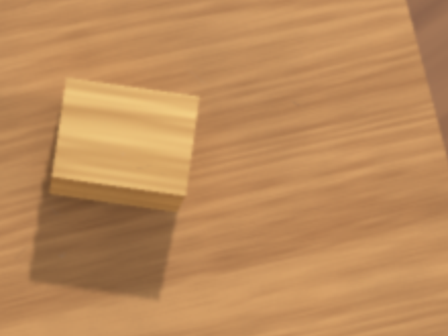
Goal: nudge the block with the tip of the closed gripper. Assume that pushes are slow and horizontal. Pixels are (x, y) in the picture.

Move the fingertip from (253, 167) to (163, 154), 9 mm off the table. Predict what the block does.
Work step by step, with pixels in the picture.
In the picture, it goes mostly left.
The center of mass is at (122, 146).
The push's line passes through the center of mass.
Pushing left, through the center of mass, slides it with almost no turn.
Answer: It slides along with almost no turn.
